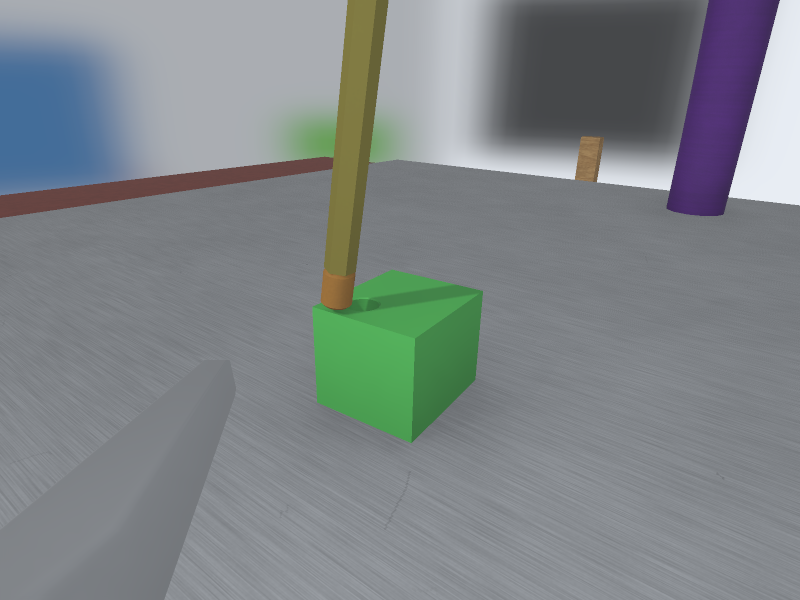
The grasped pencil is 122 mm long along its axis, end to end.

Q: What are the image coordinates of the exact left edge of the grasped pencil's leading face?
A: [323, 303]
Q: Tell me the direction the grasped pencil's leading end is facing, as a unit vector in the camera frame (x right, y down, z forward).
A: [-0.15, 0.88, 0.44]
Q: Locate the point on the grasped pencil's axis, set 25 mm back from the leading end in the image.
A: [343, 230]
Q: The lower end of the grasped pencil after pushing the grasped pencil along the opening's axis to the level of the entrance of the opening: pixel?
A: [336, 309]
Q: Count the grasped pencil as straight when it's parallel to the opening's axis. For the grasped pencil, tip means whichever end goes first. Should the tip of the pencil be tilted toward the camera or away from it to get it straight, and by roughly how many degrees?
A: Toward the camera, 5°
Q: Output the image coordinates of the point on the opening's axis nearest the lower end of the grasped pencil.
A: [363, 298]
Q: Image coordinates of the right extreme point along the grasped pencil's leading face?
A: [348, 305]
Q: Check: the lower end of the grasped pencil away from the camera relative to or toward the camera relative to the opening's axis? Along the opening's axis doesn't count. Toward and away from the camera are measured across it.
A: Toward
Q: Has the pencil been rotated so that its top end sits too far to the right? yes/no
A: yes
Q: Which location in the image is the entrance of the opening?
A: [363, 304]
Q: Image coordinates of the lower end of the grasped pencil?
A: [336, 304]
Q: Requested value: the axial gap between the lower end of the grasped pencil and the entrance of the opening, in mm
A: 2
